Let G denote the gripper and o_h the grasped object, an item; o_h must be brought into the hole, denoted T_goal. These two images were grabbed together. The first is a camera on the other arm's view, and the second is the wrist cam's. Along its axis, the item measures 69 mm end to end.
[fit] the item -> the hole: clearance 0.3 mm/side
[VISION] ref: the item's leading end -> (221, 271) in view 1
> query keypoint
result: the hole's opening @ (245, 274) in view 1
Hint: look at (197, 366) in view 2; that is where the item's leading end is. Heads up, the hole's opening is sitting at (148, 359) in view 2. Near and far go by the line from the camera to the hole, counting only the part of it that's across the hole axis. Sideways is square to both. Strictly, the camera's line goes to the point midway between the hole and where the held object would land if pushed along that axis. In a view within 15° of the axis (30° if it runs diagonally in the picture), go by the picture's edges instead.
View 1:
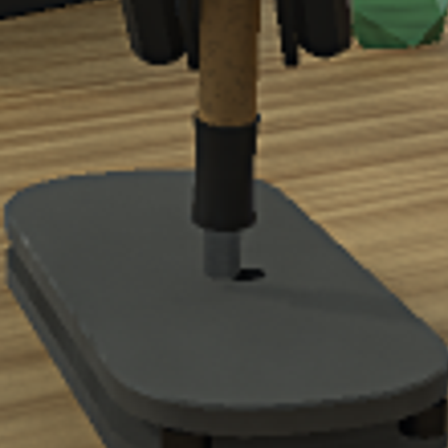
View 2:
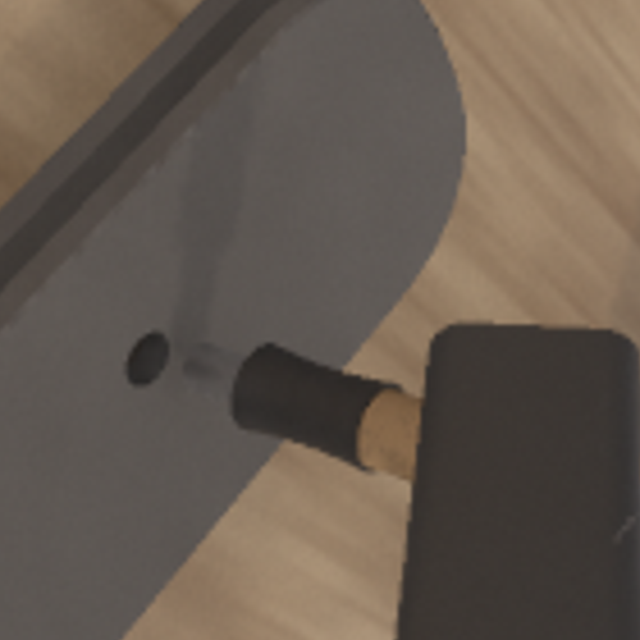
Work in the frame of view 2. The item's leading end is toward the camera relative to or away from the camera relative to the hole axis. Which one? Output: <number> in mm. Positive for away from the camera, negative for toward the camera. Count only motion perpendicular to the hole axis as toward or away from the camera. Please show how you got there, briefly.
View 2: tip at (197, 366), hole at (148, 359)
View 1: tip at (221, 271), hole at (245, 274)
Let g be the gap along the axis, d the offset away from view 2's camera, and s the offset downward in view 2
s ≈ -1.3 mm
In view 2 it looks 3.9 mm out along the axis: 0.77 g + 0.64 d = 3.9
In view 1 it looks 0.3 mm out along the axis: 0.95 g - 0.19 d + 0.25 s = 0.3
Solving: g = 1.5 mm, d = 4.3 mm
Final answer: 4.3
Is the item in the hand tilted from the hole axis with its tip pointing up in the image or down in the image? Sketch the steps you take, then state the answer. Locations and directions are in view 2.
Tip at (197, 366)
20 mm back along its center line: (396, 433)
If it were straight, that would be at (379, 457)
The difference has a component of 29.1 px up in the image
At about 13.15 px/mm, that's 29.1 / 13.15 = 2.2 mm
Its tail end leans asin(2.2 / 20) = 6° that way, so its tip points down in the image
Final answer: down
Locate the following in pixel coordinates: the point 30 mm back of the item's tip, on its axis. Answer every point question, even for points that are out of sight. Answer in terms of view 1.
(230, 15)
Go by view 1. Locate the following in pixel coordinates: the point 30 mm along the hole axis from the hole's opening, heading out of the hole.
(245, 13)
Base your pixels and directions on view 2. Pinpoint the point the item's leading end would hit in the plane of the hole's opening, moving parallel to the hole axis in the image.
(185, 359)
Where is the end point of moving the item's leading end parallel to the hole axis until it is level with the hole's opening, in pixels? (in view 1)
(221, 284)
